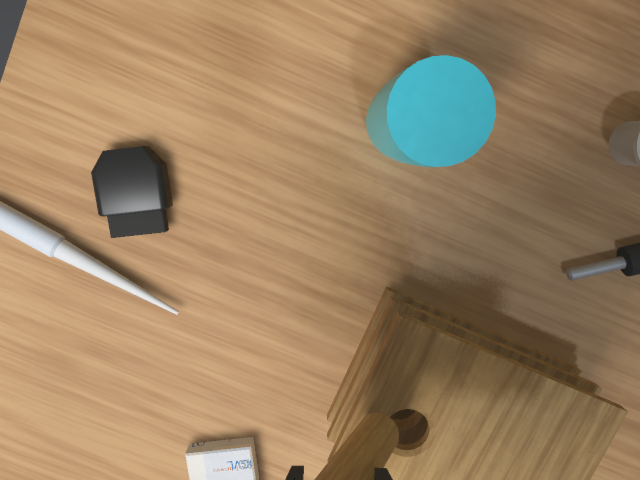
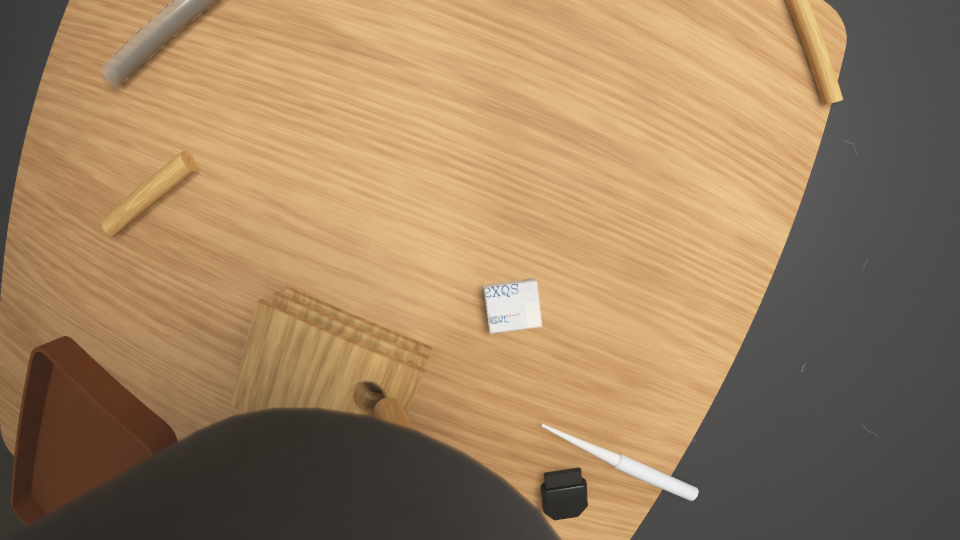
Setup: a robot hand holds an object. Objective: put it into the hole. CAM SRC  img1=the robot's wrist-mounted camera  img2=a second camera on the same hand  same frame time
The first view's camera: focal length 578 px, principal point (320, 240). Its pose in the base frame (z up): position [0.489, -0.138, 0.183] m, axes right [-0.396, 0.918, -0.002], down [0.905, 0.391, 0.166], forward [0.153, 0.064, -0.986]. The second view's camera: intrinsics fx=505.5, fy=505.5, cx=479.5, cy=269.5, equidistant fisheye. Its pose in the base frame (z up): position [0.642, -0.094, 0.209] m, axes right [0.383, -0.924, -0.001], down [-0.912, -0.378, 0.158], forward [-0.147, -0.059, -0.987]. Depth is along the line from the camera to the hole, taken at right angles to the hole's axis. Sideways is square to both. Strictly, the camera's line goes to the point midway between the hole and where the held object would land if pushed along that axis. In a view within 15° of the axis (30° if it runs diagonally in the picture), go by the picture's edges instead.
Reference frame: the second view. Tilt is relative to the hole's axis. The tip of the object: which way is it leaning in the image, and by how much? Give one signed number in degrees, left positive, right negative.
21°

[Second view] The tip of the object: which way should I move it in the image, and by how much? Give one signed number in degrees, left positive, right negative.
-21°

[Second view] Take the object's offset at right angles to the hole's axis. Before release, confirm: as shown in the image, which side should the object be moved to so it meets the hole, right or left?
Left

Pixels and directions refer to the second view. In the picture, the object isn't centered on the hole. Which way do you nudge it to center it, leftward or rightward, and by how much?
Leftward, 9 mm
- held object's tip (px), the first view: (378, 433)
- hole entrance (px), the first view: (408, 432)
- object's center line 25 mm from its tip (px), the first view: (351, 473)
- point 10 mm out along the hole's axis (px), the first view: (413, 450)
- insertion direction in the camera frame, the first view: [0.00, -0.17, 0.99]
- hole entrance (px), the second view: (367, 398)
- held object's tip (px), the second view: (388, 410)
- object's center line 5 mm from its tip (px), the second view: (391, 417)
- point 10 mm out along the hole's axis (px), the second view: (362, 409)
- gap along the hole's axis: 5 mm
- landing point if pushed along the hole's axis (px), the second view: (390, 404)
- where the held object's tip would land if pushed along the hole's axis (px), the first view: (376, 423)
